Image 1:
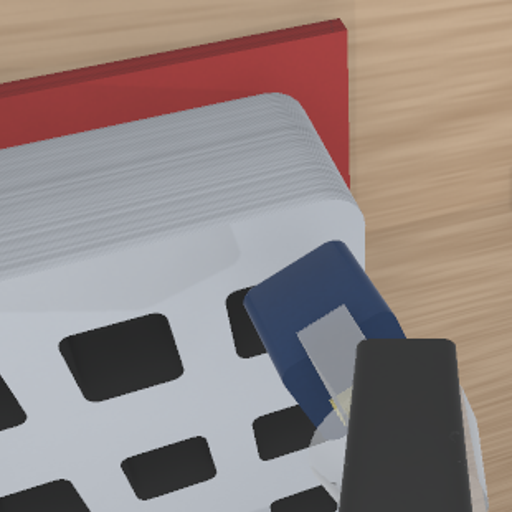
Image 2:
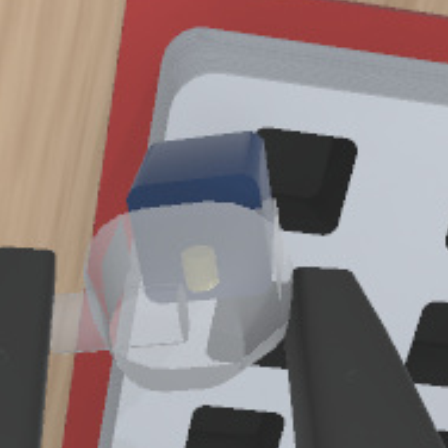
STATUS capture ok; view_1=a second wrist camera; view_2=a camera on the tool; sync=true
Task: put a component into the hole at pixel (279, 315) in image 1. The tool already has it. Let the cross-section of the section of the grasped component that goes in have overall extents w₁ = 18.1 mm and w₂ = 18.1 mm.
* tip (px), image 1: (312, 303)
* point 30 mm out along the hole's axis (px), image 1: (337, 443)
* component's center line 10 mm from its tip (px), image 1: (334, 341)
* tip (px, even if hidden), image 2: (211, 190)
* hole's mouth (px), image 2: (295, 182)
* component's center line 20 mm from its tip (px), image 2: (199, 243)
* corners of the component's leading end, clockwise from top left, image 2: (147, 144), (259, 130), (274, 234), (166, 245)
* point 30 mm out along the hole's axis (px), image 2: (330, 266)
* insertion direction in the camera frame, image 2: [-0.04, -0.45, 0.89]
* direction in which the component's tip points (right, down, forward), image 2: [0.13, -0.41, 0.90]
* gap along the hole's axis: 13.7 mm
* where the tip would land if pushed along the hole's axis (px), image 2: (204, 157)
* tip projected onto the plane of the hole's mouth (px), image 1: (284, 245)
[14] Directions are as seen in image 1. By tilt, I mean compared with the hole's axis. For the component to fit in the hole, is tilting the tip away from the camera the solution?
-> No
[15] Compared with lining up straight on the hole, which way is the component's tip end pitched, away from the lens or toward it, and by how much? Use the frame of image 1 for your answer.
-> Away from the lens, 9.8°
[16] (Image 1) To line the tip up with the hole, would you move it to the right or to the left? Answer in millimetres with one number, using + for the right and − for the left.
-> -6.0
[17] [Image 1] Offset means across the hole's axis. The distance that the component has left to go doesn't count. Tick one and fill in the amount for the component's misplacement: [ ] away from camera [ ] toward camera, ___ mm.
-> Toward camera, 15.4 mm
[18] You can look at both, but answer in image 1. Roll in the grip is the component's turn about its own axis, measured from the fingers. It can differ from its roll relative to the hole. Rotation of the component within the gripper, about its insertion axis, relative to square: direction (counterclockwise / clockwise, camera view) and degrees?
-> counterclockwise, 15.4°
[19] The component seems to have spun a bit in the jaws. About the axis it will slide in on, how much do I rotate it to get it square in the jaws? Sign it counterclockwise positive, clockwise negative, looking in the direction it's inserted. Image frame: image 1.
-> -15.4°
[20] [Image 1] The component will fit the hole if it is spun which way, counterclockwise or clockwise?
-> clockwise
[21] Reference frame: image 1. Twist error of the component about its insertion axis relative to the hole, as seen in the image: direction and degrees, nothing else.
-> counterclockwise 19.2°
